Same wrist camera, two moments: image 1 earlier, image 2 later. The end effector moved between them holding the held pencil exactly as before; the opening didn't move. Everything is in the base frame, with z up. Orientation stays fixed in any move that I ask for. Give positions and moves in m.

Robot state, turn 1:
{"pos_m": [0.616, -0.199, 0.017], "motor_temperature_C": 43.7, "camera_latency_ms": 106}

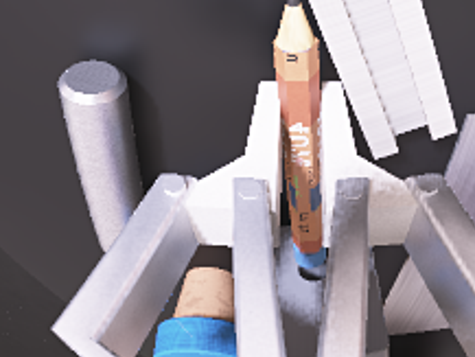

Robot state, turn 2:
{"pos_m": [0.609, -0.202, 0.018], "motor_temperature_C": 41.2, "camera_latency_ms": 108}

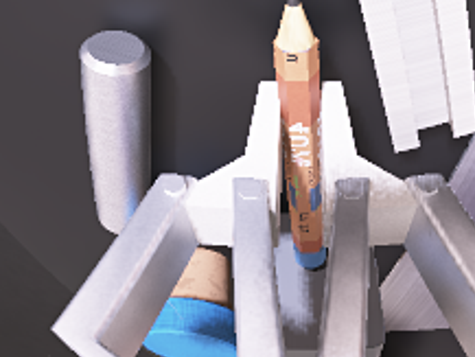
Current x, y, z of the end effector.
[0.609, -0.202, 0.018]
